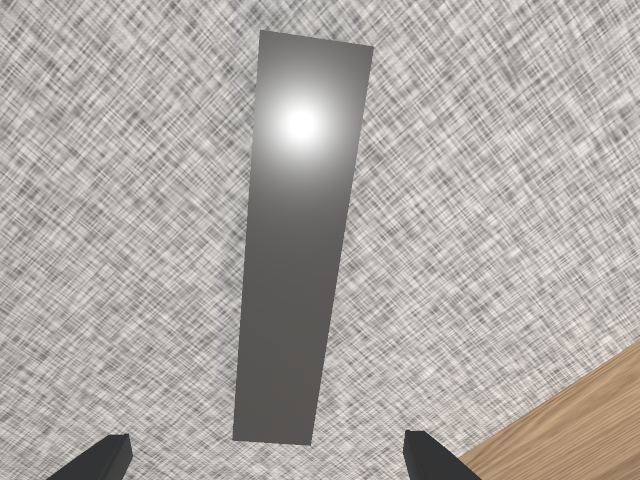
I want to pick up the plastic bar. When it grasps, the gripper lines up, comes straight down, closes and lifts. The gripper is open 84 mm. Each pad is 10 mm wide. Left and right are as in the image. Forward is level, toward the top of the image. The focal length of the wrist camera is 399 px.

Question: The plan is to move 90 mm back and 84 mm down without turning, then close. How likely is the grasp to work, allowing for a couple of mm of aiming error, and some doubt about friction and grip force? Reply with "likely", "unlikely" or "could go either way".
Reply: unlikely

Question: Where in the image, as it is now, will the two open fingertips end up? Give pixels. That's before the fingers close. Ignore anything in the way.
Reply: (214, 440) and (358, 438)

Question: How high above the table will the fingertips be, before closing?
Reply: 6 mm

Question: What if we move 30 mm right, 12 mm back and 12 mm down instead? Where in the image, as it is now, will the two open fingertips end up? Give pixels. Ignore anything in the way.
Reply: (238, 438) and (476, 435)

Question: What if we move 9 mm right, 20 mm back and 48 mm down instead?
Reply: (203, 386) and (394, 384)

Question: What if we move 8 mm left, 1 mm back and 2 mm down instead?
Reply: (108, 442) and (376, 439)

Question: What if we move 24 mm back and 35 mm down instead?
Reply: (175, 418) and (380, 415)
